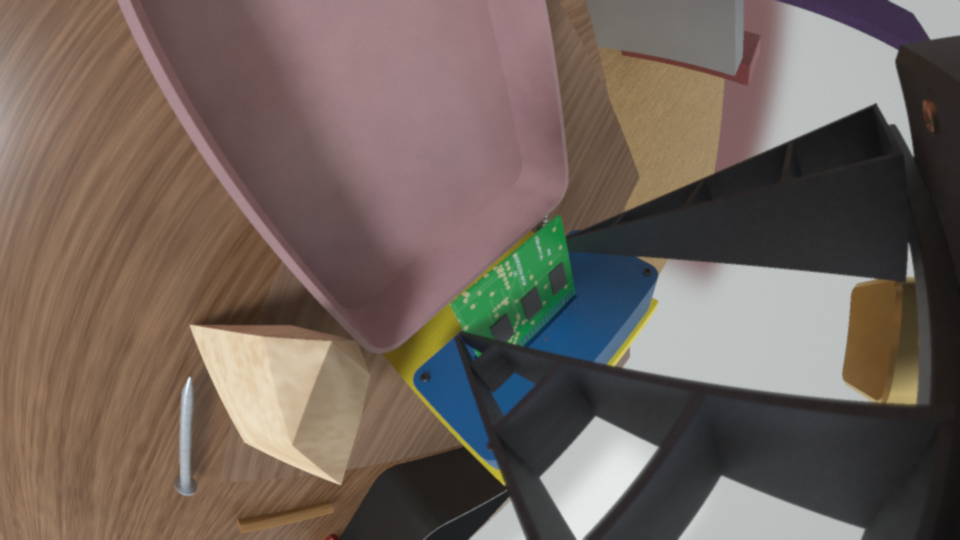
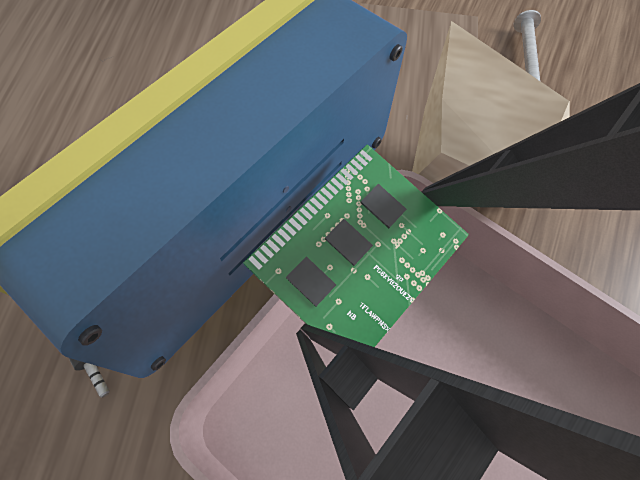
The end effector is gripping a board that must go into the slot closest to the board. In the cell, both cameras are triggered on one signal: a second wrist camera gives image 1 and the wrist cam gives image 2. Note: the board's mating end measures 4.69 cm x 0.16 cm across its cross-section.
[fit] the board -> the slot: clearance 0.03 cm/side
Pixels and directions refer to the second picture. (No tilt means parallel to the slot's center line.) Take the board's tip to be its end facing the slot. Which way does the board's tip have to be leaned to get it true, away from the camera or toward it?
Away
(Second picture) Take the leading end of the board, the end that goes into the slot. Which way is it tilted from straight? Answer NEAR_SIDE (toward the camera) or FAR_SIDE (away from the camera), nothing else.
NEAR_SIDE
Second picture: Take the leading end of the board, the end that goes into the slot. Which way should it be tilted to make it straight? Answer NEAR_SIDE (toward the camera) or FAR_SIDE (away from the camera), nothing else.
FAR_SIDE
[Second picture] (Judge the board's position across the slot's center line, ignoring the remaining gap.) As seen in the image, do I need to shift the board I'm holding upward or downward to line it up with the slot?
downward
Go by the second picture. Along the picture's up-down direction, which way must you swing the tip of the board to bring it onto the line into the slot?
Downward
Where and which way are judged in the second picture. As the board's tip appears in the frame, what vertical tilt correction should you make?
Tip tilted down
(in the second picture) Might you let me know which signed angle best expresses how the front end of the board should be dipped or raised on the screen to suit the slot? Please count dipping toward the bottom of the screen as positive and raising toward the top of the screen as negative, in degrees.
+5°
